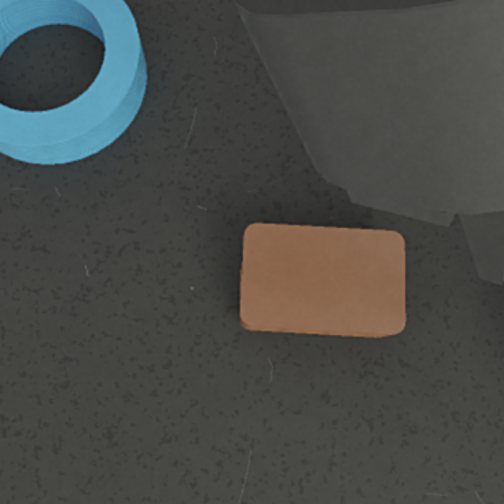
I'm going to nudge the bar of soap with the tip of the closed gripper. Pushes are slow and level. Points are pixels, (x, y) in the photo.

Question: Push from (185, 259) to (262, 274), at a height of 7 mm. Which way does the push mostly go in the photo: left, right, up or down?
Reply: right

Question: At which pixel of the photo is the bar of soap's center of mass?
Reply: (318, 281)

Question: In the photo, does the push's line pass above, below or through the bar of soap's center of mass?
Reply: Through it

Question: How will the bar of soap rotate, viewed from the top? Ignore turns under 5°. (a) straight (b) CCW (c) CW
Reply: a
